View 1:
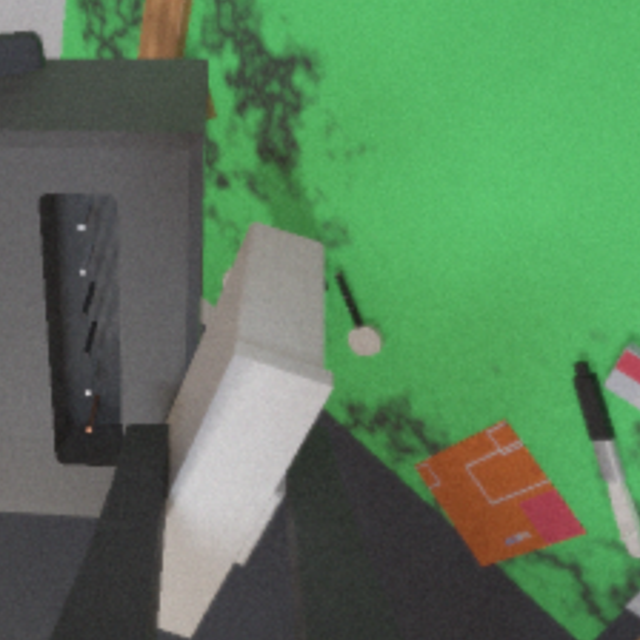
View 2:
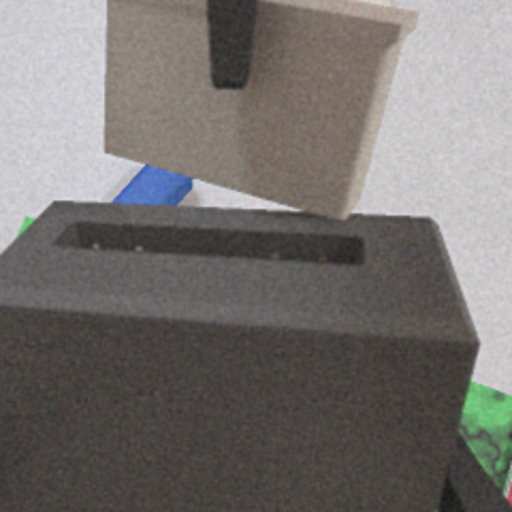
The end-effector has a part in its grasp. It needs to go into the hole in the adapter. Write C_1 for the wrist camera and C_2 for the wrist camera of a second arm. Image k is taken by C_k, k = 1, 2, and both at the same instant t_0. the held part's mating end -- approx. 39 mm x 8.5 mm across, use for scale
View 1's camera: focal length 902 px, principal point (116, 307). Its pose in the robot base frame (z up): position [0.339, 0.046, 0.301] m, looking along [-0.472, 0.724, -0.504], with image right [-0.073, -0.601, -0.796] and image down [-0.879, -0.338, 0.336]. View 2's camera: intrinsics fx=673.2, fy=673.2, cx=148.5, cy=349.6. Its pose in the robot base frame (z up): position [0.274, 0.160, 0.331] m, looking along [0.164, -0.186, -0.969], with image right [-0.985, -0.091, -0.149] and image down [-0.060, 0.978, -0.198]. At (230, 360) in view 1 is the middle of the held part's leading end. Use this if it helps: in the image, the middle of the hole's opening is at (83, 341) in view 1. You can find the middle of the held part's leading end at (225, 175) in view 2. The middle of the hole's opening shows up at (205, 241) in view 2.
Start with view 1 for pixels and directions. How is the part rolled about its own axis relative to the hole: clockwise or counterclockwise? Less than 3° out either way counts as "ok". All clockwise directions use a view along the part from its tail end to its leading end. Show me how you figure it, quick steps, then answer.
Across its leading end, its midline runs from (196, 349) to (263, 371)
Matched to the hole, that would run from (195, 357) to (265, 363)
So it's rolled about 17° clockwise
Answer: clockwise
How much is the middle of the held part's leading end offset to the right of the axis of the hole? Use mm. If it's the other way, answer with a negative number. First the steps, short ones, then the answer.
Leading end at (230, 360), hole at (83, 341)
Gap along the axis ≈ 3.0 mm
Pushed straight in, it lands at (229, 347)
Its miss has a component of 145.6 px right
Scale that way ≈ 8.0 px/mm
Offset = 145.6 / 8.0 = 18.2 mm
Answer: +18.2
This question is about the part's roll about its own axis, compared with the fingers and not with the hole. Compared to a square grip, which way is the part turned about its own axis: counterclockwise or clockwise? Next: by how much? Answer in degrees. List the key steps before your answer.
Across its leading end, its midline runs from (196, 349) to (263, 371)
Square in the fingers, that would run from (195, 358) to (265, 362)
So it's rolled about 19° clockwise
Answer: 19° clockwise
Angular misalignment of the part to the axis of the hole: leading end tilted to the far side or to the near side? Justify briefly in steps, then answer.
Leading end at (230, 360)
20 mm back along its center line: (213, 479)
If it were straight, that would be at (230, 463)
The difference has a component of 19.6 px to the far side
At about 7.69 px/mm, that's 19.6 / 7.69 = 2.5 mm
Its tail end leans asin(2.5 / 20) = 7° that way, so its leading end points to the near side
Answer: near side
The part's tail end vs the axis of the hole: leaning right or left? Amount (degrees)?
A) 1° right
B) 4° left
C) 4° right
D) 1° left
B
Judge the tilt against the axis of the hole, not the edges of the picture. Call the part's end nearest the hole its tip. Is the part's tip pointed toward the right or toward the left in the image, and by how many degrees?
Toward the right, 4°
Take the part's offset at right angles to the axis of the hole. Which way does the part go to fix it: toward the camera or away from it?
Away from the camera, 1.8 mm.
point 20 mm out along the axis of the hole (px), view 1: (58, 436)
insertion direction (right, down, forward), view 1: [0.11, -0.48, 0.87]
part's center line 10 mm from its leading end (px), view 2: (235, 108)
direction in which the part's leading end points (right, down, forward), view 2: [-0.06, 0.79, 0.61]
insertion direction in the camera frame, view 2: [0.04, 0.85, 0.53]
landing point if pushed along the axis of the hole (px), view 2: (225, 195)
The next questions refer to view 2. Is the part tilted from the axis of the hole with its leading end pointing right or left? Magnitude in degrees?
6° left
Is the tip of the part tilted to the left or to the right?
The tip is tilted to the left.
